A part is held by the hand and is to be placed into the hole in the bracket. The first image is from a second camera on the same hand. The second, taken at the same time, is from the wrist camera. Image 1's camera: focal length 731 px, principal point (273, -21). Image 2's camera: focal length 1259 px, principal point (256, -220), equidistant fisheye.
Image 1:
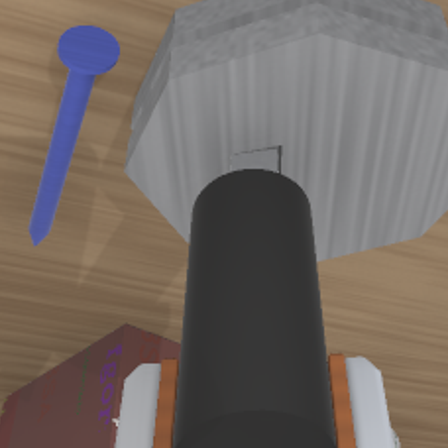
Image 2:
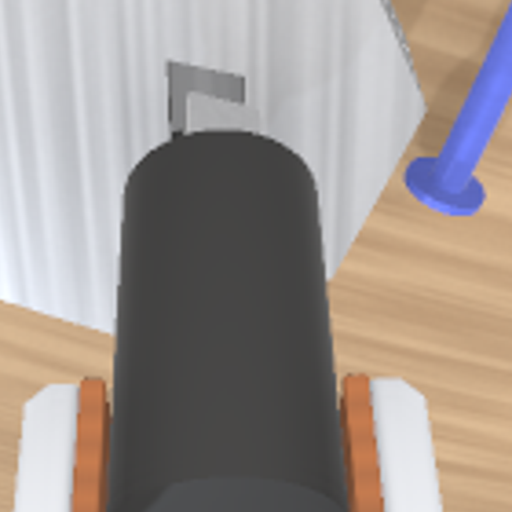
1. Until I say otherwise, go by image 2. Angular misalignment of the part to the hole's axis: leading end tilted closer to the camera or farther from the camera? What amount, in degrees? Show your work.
Leading end at (219, 135)
30 mm back along its center line: (225, 440)
If it were straight, that would be at (224, 388)
The difference has a component of 58.0 px farther from the camera
At about 10.21 px/mm, that's 58.0 / 10.21 = 5.7 mm
Its tail end leans asin(5.7 / 30) = 11° that way, so its leading end points closer to the camera
Answer: Closer, 11 degrees

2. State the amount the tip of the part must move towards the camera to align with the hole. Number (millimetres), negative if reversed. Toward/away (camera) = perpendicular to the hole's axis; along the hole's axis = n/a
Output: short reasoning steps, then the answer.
Image 2: leading end at (219, 135), hole at (207, 114)
Image 1: leading end at (251, 174), hole at (258, 169)
Let g be the gap along the axis, d the offset away from image 2's camera, and s the offset to the right in image 2
s ≈ 1.0 mm
In image 2 it looks 1.8 mm out along the axis: 0.54 g + 0.84 d - 0.01 s = 1.8
In image 1 it looks 0.6 mm out along the axis: 0.81 g - 0.59 d - 0.01 s = 0.6
Solving: g = 1.6 mm, d = 1.1 mm
Answer: 1.1

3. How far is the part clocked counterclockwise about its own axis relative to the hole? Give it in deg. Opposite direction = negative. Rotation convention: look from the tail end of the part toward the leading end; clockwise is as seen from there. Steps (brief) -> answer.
Across its leading end, its midline runs from (184, 133) to (253, 137)
Matched to the hole, that would run from (184, 135) to (253, 134)
So it's rolled about 6° clockwise
Answer: -6
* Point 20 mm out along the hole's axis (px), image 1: (260, 309)
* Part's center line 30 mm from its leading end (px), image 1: (253, 384)
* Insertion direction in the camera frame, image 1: [-0.03, -0.63, 0.77]
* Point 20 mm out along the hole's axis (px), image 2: (207, 263)
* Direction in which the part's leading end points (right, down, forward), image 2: [-0.04, -0.47, 0.88]
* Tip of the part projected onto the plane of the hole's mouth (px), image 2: (219, 125)
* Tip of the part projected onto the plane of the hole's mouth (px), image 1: (251, 165)
